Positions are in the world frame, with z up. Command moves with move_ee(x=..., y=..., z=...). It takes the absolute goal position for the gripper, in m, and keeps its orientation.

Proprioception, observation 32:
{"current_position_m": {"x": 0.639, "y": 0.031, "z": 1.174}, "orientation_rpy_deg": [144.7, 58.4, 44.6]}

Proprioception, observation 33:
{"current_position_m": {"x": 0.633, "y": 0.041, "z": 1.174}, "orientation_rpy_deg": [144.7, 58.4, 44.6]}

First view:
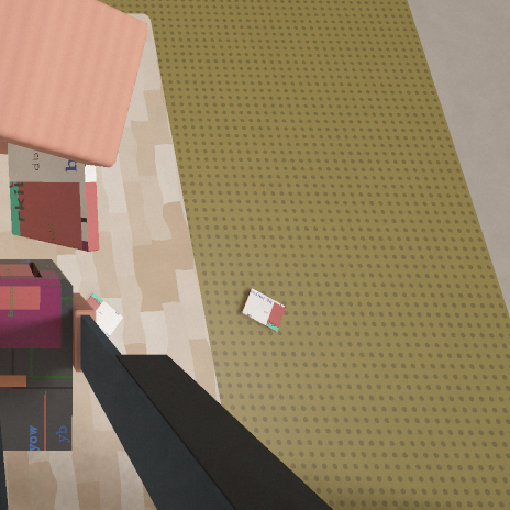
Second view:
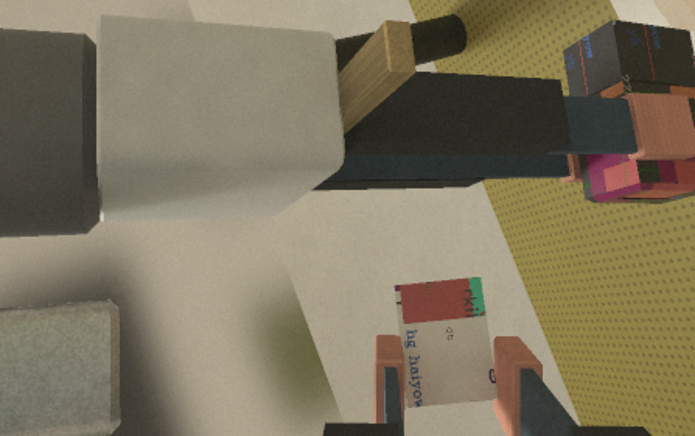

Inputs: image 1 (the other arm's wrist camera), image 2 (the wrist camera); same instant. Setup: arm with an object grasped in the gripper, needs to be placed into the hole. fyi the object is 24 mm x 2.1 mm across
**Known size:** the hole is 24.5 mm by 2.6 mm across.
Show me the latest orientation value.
[144.7, 58.4, 44.6]
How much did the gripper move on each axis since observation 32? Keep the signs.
{"x": -0.006, "y": 0.010, "z": 0.000}
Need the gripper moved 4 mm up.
move_ee(x=0.633, y=0.041, z=1.178)
